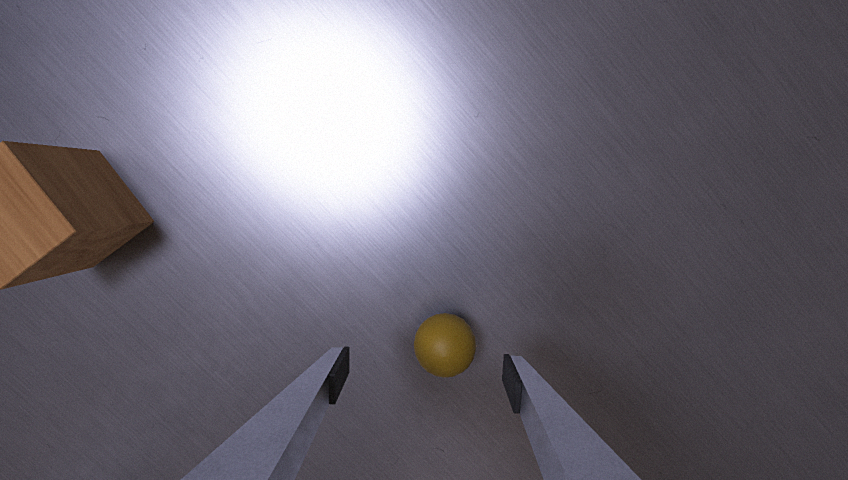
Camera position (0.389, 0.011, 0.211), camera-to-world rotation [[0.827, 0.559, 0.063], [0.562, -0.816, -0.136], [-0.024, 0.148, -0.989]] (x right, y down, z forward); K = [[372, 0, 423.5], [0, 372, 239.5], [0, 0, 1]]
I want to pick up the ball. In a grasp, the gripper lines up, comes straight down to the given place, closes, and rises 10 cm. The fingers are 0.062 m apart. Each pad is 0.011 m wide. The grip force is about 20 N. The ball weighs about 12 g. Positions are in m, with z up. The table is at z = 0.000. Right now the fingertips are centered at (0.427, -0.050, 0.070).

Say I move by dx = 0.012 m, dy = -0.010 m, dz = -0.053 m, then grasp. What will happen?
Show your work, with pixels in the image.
Open fingertips: (379, 339) and (491, 344)
Their height above the table: 0.017 m
Way in: clear.
The fingers overlap it by 0.018 m from their tips.
Width at the pads: 0.034 m
Once gripped, the pads press on it head-on.
Weight: about 12 g
Center of mass: (444, 344), 0.001 m horizontally from the middle of where it's gripped
The pads can hold that.
Answer: It's held firmly, and lifts cleanly.
